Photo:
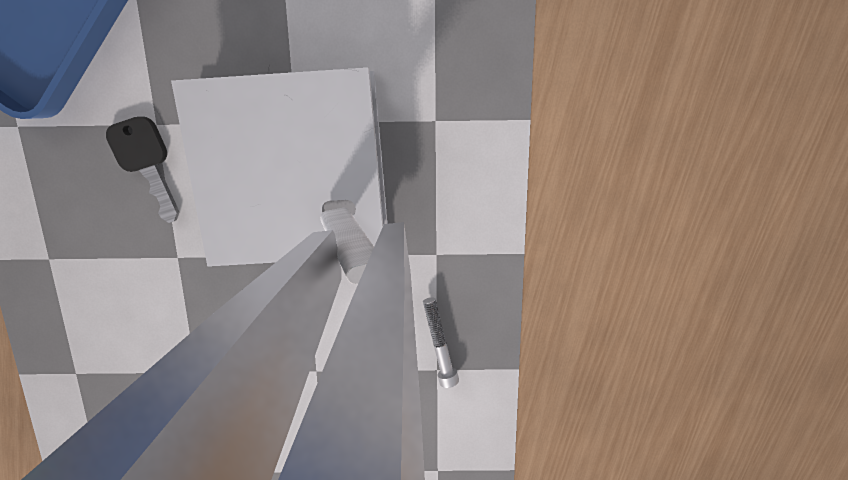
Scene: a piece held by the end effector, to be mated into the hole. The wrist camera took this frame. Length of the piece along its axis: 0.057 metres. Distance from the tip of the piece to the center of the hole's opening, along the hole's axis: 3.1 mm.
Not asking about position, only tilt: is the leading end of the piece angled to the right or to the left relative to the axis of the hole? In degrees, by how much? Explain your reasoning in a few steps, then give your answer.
Leading end at (335, 216)
50 mm back along its center line: (362, 263)
If it were straight, that would be at (302, 256)
The difference has a component of 57.3 px to the right
At about 3.57 px/mm, that's 57.3 / 3.57 = 16.1 mm
Its back end leans asin(16.1 / 50) = 19° that way, so its leading end points to the left
Answer: 19 degrees left
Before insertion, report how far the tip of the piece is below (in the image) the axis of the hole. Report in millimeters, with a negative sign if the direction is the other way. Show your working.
Leading end at (335, 216), hole at (338, 209)
Gap along the axis ≈ 3.1 mm
Pushed straight in, it lands at (336, 214)
Its miss has a component of 4.8 px toward the bottom of the picture
Scale that way ≈ 2.56 px/mm
Offset = 4.8 / 2.56 = 1.9 mm
Answer: 1.9
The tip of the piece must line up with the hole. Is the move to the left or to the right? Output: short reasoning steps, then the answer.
Leading end at (335, 216), hole at (338, 209)
Gap along the axis ≈ 3.1 mm
Pushed straight in, it lands at (336, 214)
Its miss has a component of 2.1 px to the left
Scale that way ≈ 2.62 px/mm
Offset = 2.1 / 2.62 = 0.8 mm
Answer: Right
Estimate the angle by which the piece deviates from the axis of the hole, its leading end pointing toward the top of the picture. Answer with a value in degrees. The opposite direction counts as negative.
3
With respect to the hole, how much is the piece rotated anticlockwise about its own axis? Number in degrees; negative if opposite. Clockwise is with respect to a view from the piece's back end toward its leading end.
3
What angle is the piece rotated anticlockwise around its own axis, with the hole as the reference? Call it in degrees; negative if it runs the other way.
3
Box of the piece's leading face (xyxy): [320, 207, 350, 224]
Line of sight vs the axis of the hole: 16 degrees
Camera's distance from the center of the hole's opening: 18.6 cm
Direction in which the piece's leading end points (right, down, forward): [-0.32, -0.31, 0.89]
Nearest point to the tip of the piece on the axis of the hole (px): (337, 211)
